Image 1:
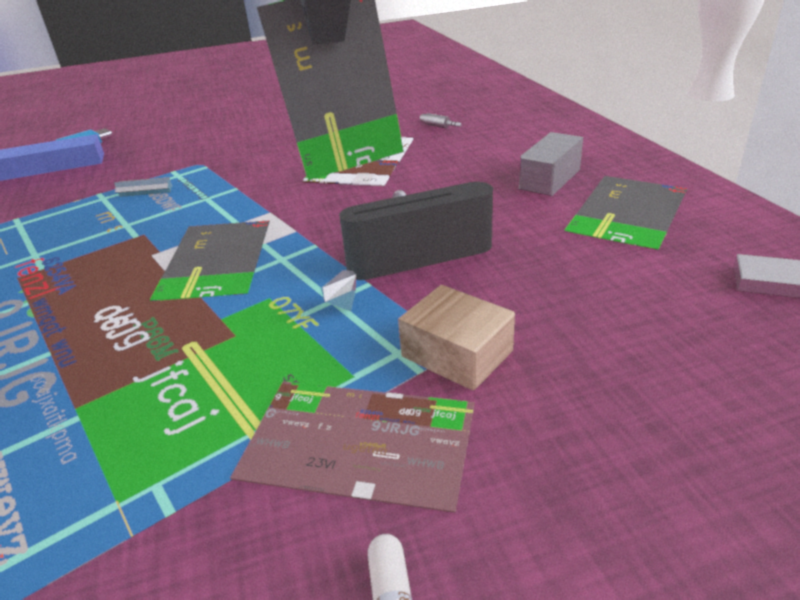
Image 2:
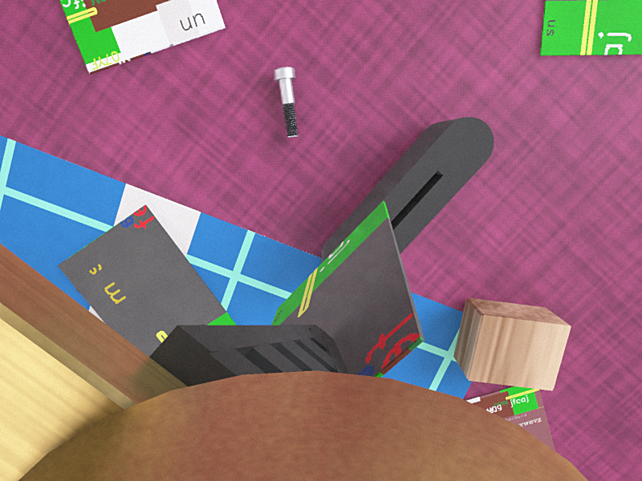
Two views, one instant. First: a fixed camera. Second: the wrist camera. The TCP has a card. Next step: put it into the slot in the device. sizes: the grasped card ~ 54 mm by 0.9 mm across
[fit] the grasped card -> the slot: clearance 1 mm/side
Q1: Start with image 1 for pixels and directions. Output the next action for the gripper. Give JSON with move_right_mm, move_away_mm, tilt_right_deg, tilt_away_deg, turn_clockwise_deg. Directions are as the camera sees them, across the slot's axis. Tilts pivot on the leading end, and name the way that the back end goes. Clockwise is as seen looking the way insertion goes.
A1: {"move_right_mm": 23.5, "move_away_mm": -8.6, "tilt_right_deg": 7, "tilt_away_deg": 1, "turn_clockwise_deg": -1}
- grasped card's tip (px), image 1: (356, 166)
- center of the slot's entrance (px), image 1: (403, 203)
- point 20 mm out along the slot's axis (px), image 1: (401, 168)
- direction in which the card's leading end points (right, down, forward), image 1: [0.18, 0.79, 0.59]
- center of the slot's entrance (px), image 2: (390, 228)
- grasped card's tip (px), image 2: (328, 257)
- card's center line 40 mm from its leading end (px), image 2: (318, 311)
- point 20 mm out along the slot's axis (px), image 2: (399, 239)
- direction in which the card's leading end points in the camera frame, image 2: [0.08, -0.30, 0.95]
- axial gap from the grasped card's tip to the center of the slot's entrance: 20.1 mm
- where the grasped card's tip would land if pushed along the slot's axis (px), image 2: (327, 244)
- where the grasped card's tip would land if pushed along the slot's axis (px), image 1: (360, 200)
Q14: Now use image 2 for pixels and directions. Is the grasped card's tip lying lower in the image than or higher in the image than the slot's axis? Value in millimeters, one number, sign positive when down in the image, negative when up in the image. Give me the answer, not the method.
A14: 6.5
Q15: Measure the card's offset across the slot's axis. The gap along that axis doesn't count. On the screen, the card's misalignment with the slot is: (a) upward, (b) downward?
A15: (b) downward
